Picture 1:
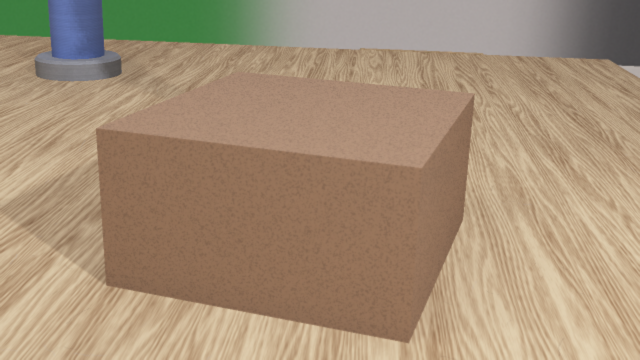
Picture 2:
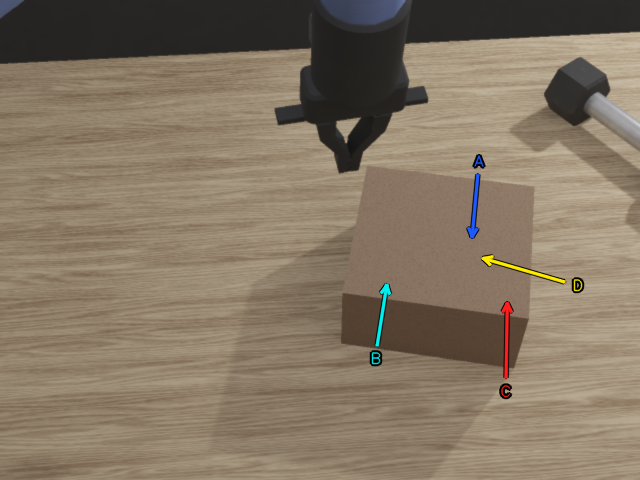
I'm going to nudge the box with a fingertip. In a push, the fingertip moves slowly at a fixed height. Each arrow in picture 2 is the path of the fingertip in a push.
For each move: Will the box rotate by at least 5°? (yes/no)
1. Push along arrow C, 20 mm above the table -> yes
